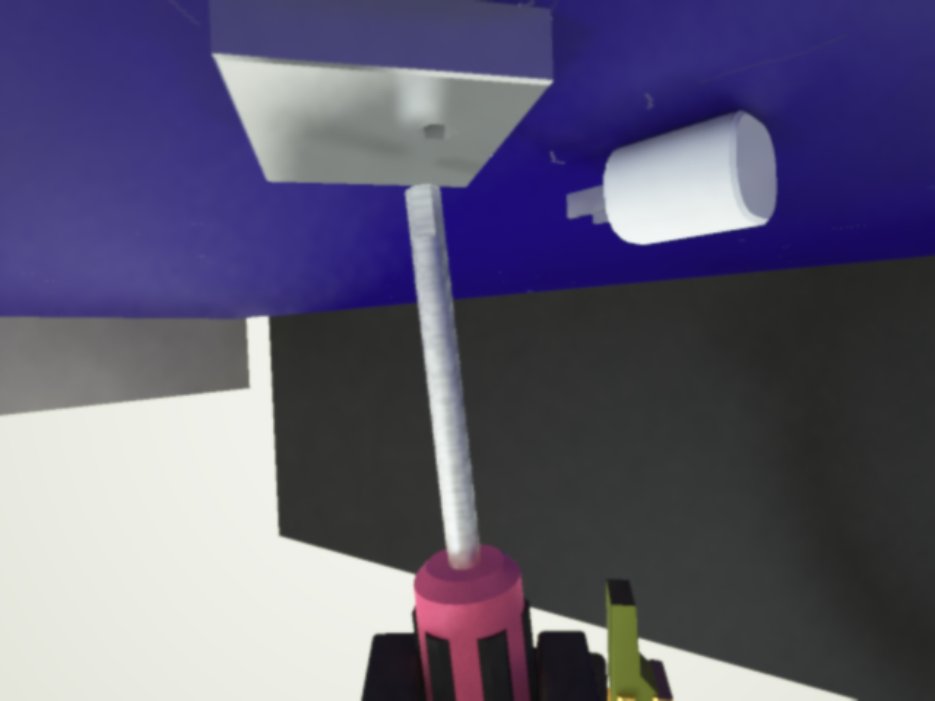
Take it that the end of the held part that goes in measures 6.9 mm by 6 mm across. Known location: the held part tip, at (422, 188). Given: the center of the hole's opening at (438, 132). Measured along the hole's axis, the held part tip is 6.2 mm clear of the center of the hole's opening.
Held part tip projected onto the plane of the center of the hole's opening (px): (421, 156)
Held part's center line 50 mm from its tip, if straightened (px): (432, 438)
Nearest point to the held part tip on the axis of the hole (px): (439, 167)
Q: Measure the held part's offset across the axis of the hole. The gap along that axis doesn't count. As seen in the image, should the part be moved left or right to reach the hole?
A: Right
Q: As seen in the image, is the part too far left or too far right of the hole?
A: Too far left
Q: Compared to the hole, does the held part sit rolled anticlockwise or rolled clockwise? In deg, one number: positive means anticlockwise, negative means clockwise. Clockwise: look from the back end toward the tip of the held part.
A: 13.9
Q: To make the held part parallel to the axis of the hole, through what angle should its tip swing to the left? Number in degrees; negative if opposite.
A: -4.2
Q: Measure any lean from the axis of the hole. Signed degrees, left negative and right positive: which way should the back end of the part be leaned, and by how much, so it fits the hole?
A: -4.2°
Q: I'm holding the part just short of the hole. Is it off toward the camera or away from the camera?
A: It's off away from the camera.
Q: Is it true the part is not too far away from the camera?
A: No
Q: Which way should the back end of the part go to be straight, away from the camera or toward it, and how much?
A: Toward the camera, 2.8 degrees.
